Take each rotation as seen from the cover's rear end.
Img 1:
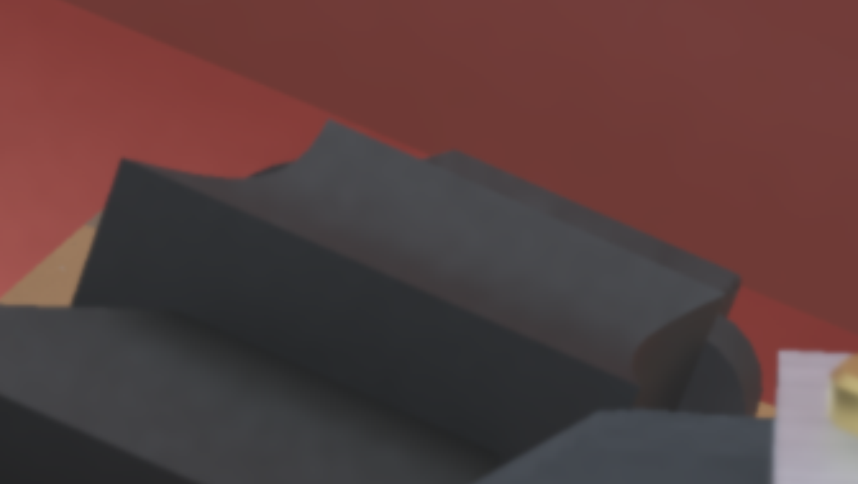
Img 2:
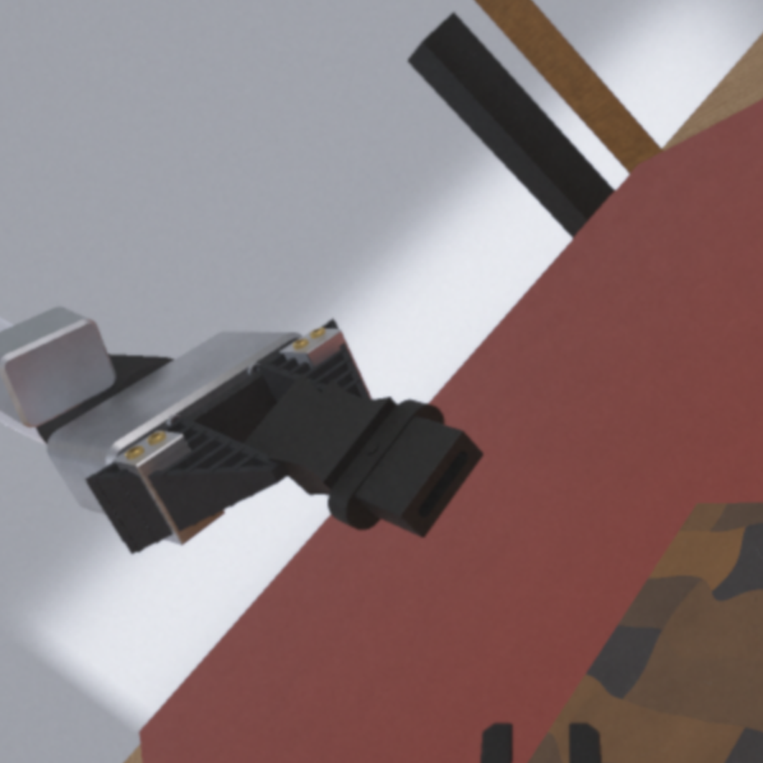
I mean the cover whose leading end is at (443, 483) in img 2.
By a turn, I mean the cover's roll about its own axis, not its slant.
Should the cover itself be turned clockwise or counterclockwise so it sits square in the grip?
Counterclockwise
